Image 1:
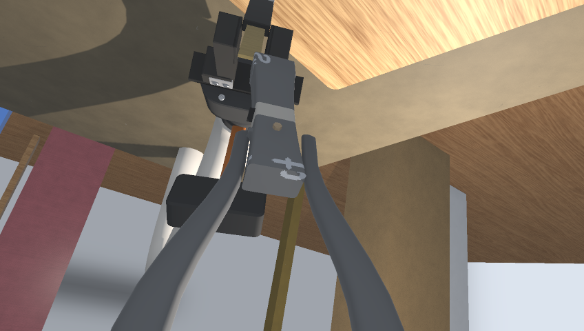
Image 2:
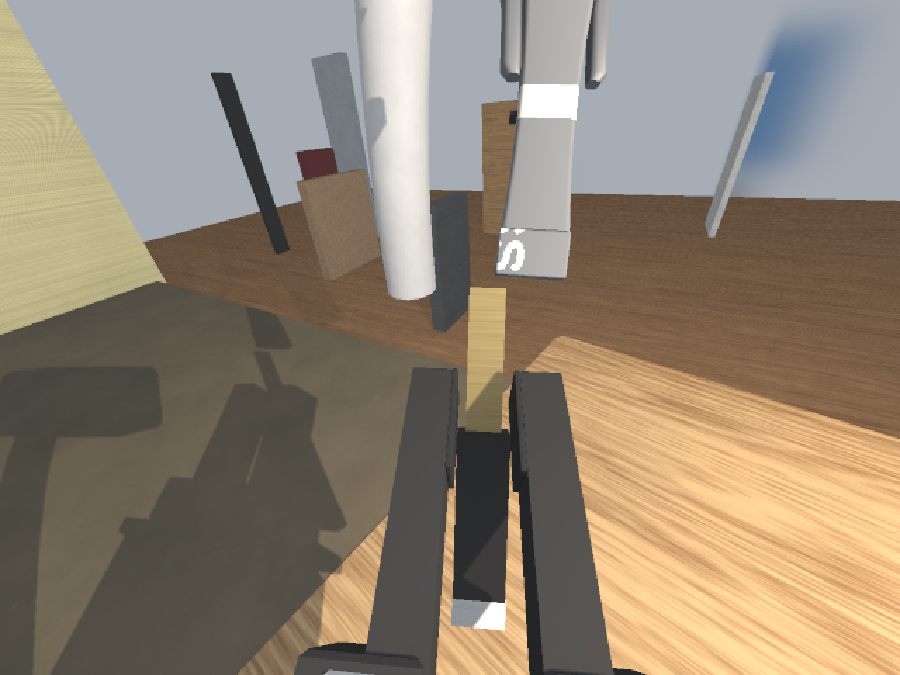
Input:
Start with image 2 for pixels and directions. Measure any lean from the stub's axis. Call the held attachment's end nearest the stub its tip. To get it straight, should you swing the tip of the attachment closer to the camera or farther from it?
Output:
closer
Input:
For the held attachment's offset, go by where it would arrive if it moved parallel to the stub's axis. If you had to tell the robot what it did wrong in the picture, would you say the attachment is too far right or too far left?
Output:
I'd say it's too far right.
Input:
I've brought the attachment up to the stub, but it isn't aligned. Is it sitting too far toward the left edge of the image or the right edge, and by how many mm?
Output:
The right edge, 11.9 mm
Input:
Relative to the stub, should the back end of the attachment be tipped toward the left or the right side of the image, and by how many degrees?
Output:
Toward the left side, 3.6 degrees
